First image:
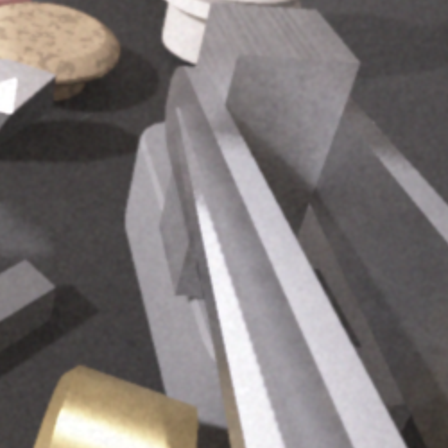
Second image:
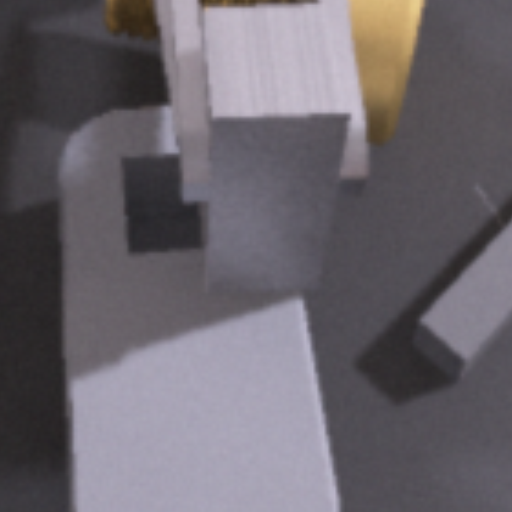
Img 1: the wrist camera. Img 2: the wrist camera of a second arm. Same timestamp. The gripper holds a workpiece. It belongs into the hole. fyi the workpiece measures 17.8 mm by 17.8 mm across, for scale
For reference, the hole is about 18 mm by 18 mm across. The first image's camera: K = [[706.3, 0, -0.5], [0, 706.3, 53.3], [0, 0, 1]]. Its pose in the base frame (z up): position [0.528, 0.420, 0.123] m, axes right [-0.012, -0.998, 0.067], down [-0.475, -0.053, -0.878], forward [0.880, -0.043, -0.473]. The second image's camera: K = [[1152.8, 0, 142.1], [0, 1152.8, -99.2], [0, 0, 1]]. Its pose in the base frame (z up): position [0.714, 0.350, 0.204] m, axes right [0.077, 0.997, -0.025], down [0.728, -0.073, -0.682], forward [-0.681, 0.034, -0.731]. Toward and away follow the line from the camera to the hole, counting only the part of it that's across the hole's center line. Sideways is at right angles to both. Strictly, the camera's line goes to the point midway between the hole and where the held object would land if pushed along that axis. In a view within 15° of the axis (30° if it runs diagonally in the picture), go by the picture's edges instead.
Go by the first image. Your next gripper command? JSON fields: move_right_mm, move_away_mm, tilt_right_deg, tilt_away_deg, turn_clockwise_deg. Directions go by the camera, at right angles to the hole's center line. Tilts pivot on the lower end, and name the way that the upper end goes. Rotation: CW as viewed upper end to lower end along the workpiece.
{"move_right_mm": 14.8, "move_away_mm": -1.4, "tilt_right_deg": 0, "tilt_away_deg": 1, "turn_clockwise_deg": -3}

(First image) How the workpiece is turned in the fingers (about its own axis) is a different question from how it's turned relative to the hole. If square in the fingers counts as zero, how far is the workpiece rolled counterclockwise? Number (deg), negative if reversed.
0.0

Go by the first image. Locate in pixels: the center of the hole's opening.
(290, 303)

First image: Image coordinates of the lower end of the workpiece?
(212, 262)

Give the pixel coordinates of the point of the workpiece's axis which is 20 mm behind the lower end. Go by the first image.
(236, 179)

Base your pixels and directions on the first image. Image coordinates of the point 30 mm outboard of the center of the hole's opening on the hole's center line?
(339, 171)

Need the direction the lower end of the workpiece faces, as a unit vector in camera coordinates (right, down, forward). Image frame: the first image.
[-0.06, 0.87, 0.49]

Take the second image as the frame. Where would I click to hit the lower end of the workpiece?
(256, 239)

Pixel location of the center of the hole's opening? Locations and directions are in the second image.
(177, 200)

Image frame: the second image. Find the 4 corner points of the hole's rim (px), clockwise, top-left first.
(120, 158), (223, 149), (237, 245), (128, 254)

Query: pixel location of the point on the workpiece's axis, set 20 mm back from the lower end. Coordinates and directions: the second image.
(262, 175)

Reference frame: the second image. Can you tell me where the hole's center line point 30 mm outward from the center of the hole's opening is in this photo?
(176, 102)

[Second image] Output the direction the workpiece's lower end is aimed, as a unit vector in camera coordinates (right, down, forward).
[0.02, 0.69, 0.72]

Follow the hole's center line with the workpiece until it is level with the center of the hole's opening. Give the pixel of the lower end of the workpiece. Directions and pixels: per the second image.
(256, 241)

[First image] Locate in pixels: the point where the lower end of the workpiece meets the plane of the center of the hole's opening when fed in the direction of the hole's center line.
(211, 265)
